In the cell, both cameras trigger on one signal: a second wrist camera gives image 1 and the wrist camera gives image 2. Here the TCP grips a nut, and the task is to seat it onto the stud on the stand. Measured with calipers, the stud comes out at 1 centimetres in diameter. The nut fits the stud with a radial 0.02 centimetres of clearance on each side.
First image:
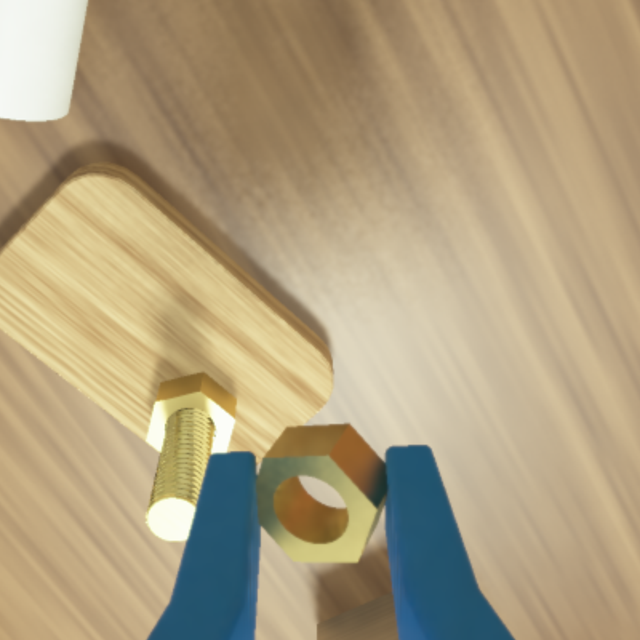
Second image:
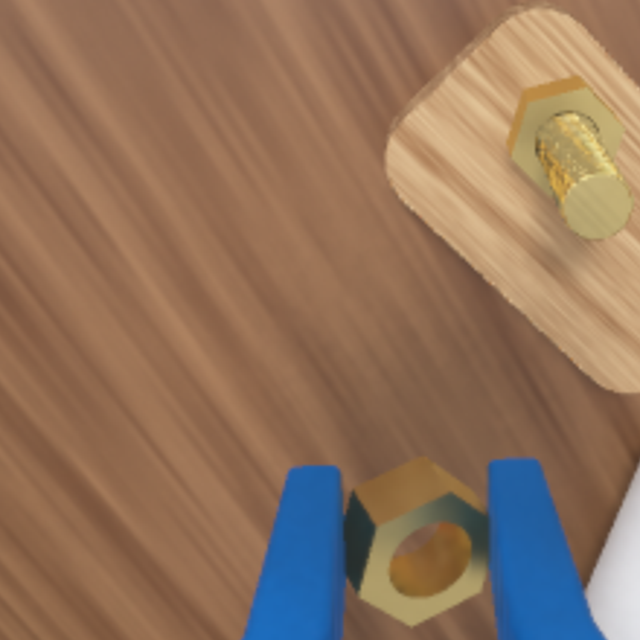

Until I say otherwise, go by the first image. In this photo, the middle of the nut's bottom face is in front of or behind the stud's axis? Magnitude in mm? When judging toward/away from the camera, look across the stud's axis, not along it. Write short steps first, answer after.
The first image: leading end at [332, 475], stud at [173, 520]
The second image: leading end at [403, 520], stud at [598, 207]
Let g be the gap along the axis, d the offset away from the first image's camera, and s the offset to the right in the first image
s ≈ 23.5 mm
In the first image it looks -9.1 mm out along the axis: 0.6 g + 0.79 d - 0.09 s = -9.1
In the second image it looks 24.1 mm out along the axis: 0.38 g - 0.77 d - 0.5 s = 24.1
Solving: g = 30.1 mm, d = -31.7 mm
So: 31.7 mm in front
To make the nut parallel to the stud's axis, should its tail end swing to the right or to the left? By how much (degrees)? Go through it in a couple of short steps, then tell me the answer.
Leading end at [332, 475]
10 mm back along its center line: [306, 517]
If it were straight, that would be at [335, 520]
The difference has a component of 28.4 px to the left
At about 7.83 px/mm, that's 28.4 / 7.83 = 3.6 mm
Its tail end leans asin(3.6 / 10) = 21° that way, so its leading end points to the right
So: 21 deg right
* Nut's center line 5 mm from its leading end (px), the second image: [419, 543]
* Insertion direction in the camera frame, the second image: [-0.04, -0.43, 0.90]
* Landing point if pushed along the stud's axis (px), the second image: [401, 398]
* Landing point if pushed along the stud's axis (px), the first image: [327, 370]
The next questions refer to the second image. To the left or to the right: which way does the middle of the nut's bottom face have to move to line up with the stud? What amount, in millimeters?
32.0 mm right
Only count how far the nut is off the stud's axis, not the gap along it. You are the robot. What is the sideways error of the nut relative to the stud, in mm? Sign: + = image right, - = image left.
-32.0 mm
